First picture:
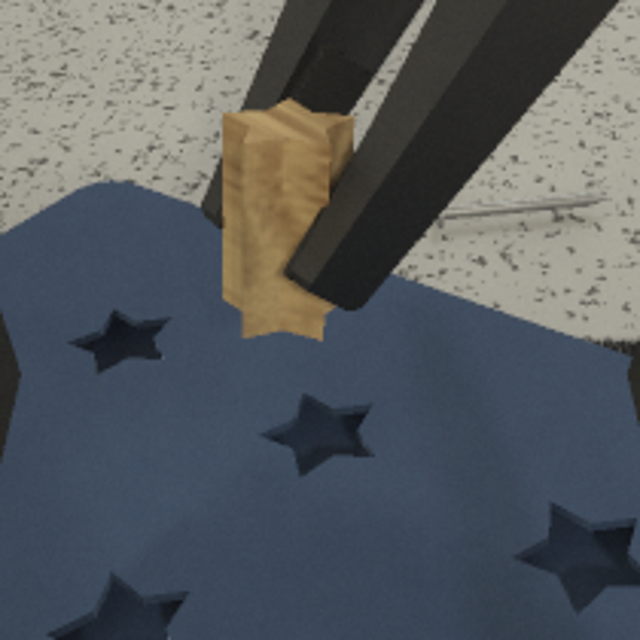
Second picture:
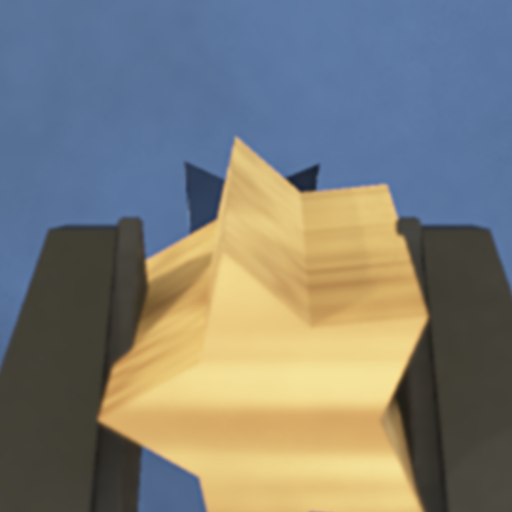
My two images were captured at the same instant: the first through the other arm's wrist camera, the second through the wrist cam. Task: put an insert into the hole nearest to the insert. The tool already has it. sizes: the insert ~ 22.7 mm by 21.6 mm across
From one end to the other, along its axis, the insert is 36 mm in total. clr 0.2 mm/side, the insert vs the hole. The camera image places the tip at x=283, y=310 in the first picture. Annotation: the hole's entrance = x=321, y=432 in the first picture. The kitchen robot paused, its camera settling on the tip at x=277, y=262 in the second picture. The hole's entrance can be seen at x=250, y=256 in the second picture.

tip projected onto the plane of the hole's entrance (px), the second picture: x=279, y=222
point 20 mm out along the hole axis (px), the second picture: x=244, y=286
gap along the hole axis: 28.6 mm
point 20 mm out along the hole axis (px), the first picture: x=314, y=348
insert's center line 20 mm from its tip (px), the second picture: x=278, y=337

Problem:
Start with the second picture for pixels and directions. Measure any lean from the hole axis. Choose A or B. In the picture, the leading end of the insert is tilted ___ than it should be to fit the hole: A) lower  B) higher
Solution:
B
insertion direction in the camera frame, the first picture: [0.07, 0.89, 0.46]
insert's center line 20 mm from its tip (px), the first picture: x=286, y=210

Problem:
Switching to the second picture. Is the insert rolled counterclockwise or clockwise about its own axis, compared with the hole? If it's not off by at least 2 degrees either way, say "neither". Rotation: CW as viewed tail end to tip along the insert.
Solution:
clockwise

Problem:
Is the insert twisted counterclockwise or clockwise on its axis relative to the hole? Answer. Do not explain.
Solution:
clockwise

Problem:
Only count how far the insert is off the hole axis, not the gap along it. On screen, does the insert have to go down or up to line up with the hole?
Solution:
Down

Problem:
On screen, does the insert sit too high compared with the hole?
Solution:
Yes
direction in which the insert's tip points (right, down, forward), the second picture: [0.00, -0.11, 0.99]
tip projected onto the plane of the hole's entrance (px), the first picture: x=297, y=432
